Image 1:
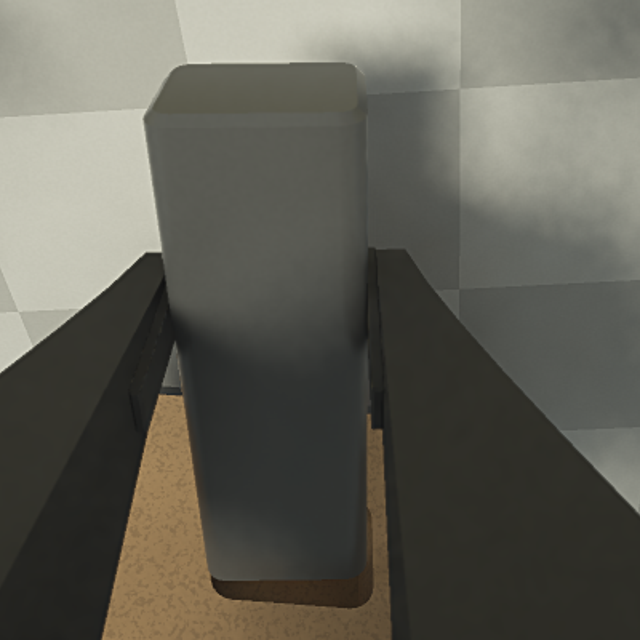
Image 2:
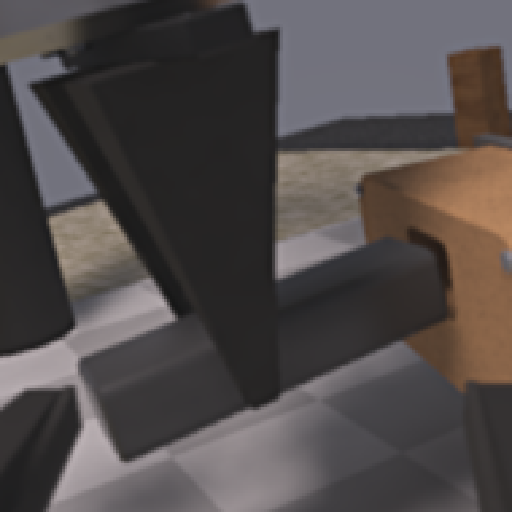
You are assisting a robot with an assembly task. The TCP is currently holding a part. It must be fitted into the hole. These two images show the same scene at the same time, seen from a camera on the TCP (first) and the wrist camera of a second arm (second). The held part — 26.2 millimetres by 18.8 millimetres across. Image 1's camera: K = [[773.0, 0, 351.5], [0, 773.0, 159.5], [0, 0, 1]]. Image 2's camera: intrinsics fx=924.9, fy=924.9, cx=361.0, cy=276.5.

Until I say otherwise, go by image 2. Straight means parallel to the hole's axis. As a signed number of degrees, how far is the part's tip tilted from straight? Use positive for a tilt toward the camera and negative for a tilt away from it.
-6.2°
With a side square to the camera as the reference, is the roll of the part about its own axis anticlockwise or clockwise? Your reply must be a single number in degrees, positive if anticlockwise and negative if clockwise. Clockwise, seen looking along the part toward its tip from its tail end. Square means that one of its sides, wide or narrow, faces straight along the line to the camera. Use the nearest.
-21.1
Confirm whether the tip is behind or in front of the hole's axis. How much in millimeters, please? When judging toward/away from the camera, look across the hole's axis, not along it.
In front, 1 mm
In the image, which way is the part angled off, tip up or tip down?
Tip up
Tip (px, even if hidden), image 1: (289, 532)
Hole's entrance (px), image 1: (295, 545)
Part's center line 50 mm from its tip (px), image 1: (274, 296)
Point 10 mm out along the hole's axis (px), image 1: (300, 511)
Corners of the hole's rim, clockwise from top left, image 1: (224, 486), (371, 499), (374, 610), (206, 597)
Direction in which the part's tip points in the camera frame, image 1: [0.01, 0.89, 0.46]
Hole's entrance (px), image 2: (430, 271)
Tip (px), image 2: (418, 275)
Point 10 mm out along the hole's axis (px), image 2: (393, 280)
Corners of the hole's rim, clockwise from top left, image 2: (405, 222), (447, 243), (458, 324), (416, 295)
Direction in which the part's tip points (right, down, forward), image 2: [0.86, -0.36, 0.35]
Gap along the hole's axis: 4 mm
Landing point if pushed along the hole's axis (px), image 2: (432, 271)
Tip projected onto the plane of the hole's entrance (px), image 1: (287, 545)
